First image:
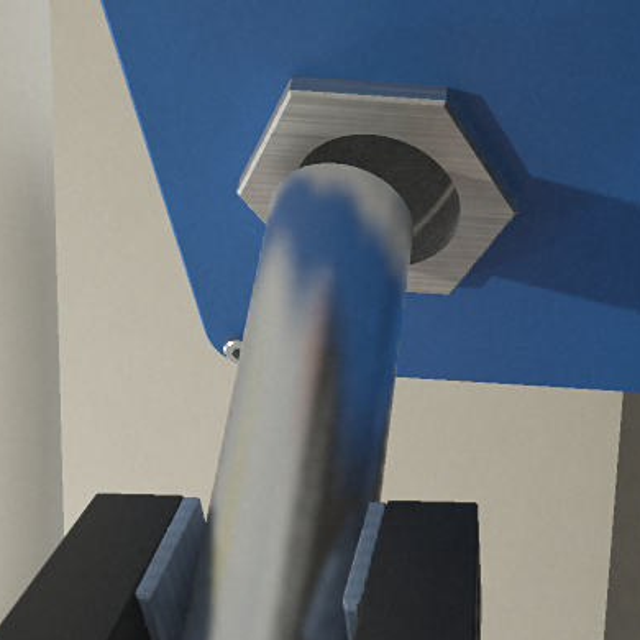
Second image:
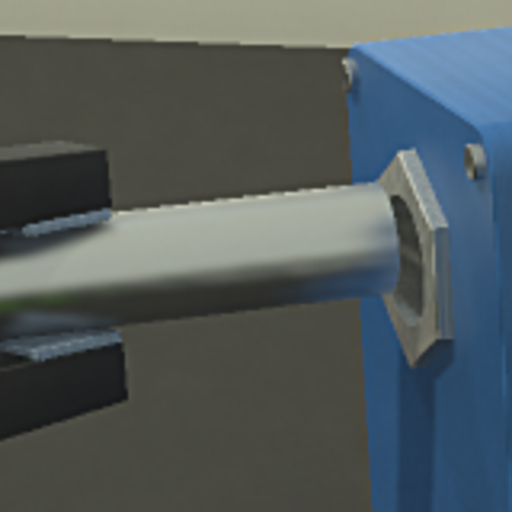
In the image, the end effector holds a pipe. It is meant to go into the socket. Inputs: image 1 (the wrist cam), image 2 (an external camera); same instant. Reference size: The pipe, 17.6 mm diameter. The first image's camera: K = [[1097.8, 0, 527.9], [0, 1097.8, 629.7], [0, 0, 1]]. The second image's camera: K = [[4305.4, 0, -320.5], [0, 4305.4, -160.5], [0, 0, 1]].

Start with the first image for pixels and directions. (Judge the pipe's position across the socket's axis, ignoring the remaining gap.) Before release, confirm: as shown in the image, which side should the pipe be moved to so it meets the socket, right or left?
Right

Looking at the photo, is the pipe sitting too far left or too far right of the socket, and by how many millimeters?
Too far left, 3.9 mm

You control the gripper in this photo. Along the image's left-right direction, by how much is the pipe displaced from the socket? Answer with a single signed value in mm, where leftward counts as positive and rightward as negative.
+3.9 mm
